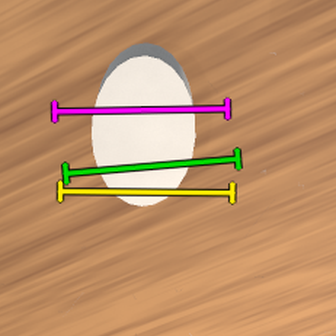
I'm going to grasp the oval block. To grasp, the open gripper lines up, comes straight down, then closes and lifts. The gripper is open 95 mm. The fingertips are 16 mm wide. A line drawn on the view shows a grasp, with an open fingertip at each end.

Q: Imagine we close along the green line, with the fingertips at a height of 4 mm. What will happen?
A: It's held firmly, and lifts cleanly.
